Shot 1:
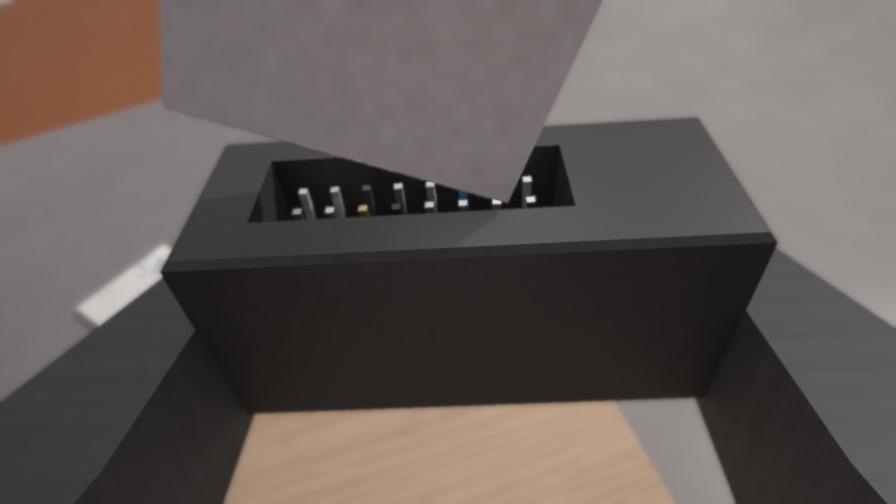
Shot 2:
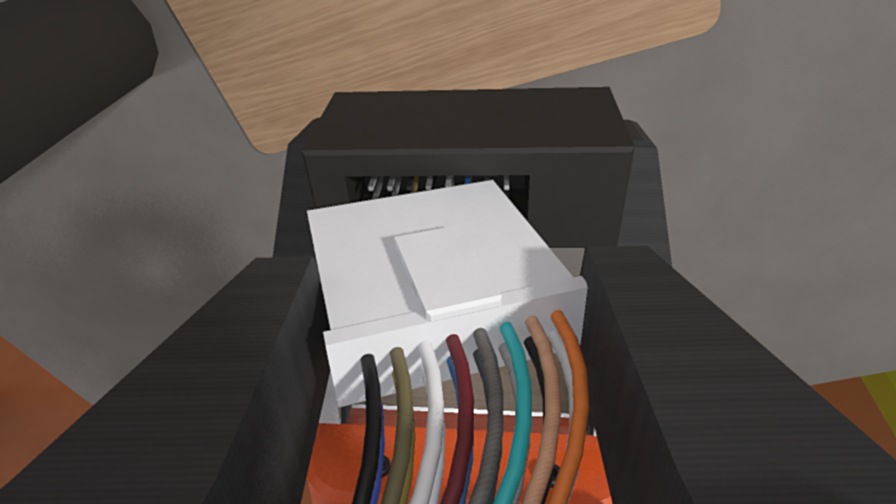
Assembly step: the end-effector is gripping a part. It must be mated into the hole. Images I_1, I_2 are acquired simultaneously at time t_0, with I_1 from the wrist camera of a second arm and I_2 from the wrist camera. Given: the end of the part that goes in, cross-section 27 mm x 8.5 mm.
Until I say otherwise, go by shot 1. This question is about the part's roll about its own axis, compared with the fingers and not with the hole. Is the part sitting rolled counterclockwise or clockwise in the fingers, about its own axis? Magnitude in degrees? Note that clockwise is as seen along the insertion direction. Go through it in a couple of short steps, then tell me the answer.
Across its leading end, its midline runs from (185, 86) to (503, 177)
Square in the fingers, that would run from (183, 88) to (503, 175)
So it's rolled about 1° clockwise
Answer: 1° clockwise
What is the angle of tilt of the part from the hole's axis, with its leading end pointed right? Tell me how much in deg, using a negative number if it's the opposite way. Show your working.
Leading end at (352, 134)
10 mm back along its center line: (379, 16)
If it were straight, that would be at (326, 12)
The difference has a component of 51.0 px right
At about 13.99 px/mm, that's 51.0 / 13.99 = 3.6 mm
Its rear end leans asin(3.6 / 10) = 21° that way, so its leading end points left
Answer: -21
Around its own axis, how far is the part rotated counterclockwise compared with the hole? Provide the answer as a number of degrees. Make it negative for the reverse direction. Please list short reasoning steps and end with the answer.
Across its leading end, its midline runs from (185, 86) to (503, 177)
Matched to the hole, that would run from (183, 88) to (503, 174)
So it's rolled about 2° clockwise
Answer: -2
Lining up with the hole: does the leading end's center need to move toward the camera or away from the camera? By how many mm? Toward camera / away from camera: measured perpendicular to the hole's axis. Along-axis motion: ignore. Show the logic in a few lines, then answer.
Shot 1: leading end at (352, 134), hole at (411, 181)
Shot 2: leading end at (405, 219), hole at (437, 201)
Let g be the gap along the axis, d the offset away from shot 1's camera, and s the offset to the right in shot 1
s ≈ -4.3 mm
In shot 1 it looks 4.6 mm out along the axis: 0.81 g + 0.59 d + 0.03 s = 4.6
In shot 2 it looks 3.3 mm out along the axis: 0.55 g - 0.78 d - 0.3 s = 3.3
Solving: g = 5.1 mm, d = 1.0 mm
Answer: 1.0 mm toward
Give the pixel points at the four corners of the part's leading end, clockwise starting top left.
(204, 65), (501, 152), (506, 205), (163, 110)
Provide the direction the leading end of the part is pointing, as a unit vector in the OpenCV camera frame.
[-0.30, 0.72, 0.62]
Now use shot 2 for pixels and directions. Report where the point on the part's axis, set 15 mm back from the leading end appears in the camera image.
(433, 278)
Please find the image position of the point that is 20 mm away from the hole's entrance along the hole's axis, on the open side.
(425, 288)
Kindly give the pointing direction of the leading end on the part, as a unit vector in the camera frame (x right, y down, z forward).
[-0.30, -0.54, 0.79]
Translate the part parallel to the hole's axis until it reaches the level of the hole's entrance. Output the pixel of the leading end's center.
(409, 200)
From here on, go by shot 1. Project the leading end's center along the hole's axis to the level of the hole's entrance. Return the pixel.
(363, 183)
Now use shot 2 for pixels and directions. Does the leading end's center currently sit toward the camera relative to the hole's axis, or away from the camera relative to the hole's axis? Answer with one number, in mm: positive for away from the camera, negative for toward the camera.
0.8
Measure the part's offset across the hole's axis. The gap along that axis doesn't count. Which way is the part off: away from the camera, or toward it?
away
